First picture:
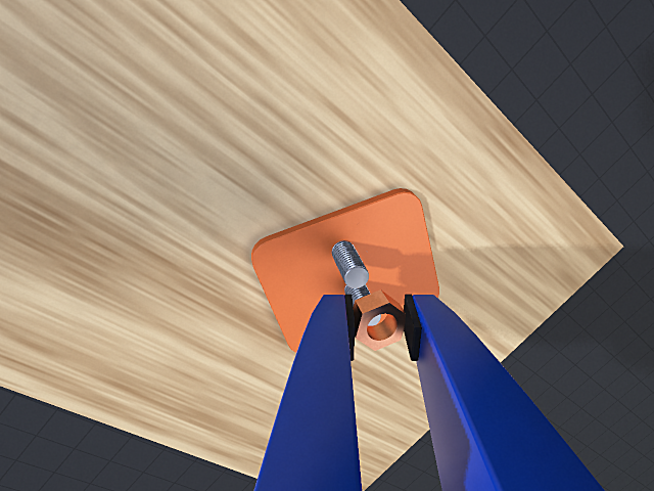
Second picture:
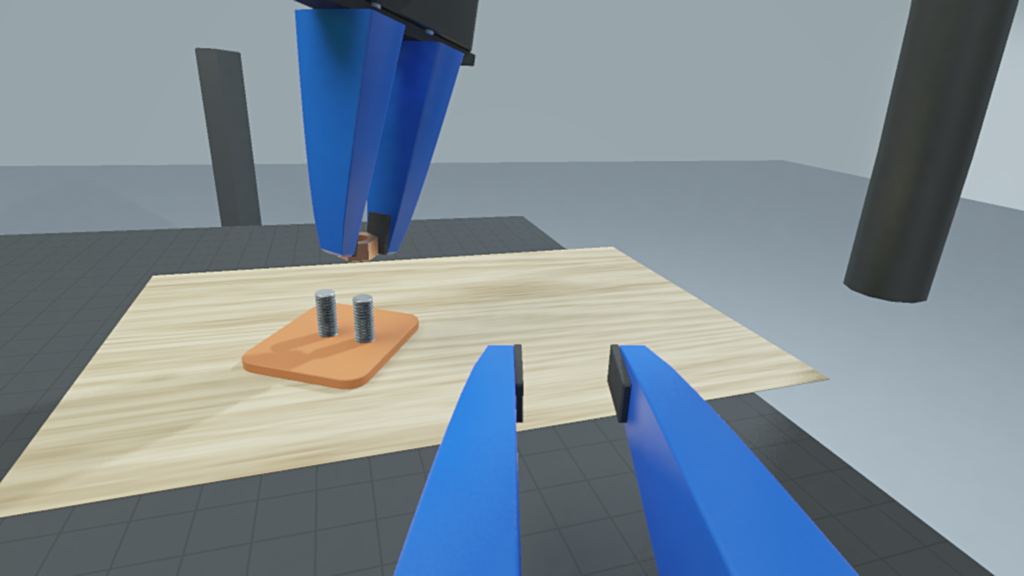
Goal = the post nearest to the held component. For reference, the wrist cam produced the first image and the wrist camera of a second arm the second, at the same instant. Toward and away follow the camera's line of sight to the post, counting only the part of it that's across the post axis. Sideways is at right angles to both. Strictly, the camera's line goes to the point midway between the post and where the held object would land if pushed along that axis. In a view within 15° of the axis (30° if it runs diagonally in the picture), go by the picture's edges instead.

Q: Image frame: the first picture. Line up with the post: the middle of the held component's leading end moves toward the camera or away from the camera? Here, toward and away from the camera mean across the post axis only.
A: toward
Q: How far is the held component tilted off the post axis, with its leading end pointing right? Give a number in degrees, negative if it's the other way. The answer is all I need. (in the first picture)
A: -2
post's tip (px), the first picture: (357, 278)
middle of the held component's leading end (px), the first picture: (373, 313)
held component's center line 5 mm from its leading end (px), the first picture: (378, 321)
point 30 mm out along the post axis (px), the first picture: (381, 325)
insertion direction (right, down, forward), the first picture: [-0.21, -0.45, 0.87]
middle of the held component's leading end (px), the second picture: (358, 255)
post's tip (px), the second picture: (362, 297)
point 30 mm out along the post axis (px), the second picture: (359, 237)
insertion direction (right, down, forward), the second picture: [-0.04, 0.93, 0.36]
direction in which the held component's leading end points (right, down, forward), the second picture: [-0.05, 0.92, 0.40]
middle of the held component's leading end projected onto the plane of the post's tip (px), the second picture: (360, 297)
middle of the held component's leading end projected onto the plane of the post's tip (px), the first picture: (357, 281)
